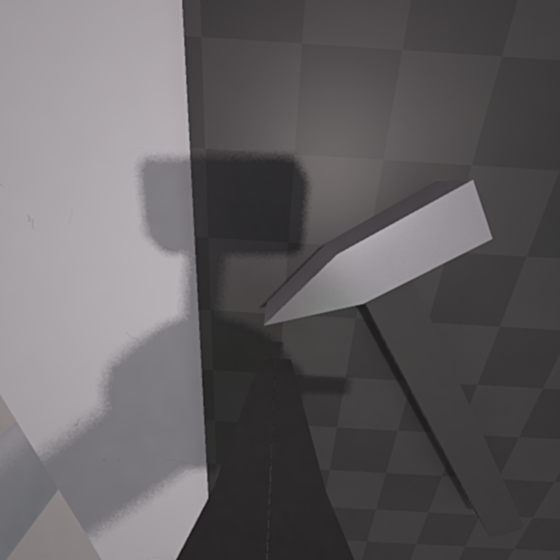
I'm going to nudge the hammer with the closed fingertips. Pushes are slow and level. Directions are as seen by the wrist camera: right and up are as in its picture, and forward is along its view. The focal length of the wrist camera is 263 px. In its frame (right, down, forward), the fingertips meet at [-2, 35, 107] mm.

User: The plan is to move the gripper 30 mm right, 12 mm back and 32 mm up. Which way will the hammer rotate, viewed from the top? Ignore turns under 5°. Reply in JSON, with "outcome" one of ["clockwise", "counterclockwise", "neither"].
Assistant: {"outcome": "clockwise"}

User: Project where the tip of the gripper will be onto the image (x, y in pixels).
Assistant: [358, 287]
